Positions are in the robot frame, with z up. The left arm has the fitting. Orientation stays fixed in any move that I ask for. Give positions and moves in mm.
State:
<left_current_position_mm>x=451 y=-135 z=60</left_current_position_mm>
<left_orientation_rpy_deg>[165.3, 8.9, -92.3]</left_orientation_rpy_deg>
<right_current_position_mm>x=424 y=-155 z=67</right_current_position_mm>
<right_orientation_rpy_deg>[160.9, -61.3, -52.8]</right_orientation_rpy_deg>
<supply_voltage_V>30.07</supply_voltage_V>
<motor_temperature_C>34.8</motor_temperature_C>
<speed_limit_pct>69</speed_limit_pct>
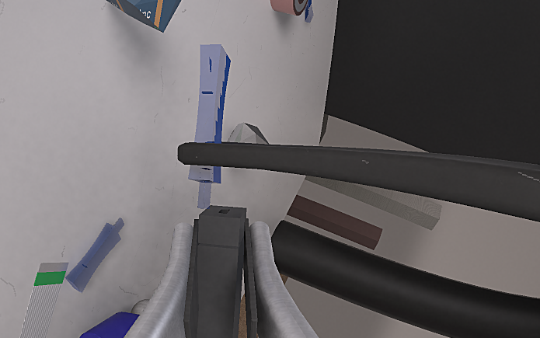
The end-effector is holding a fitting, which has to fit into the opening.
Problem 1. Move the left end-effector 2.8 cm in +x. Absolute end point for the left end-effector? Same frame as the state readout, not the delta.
x=479 y=-135 z=60
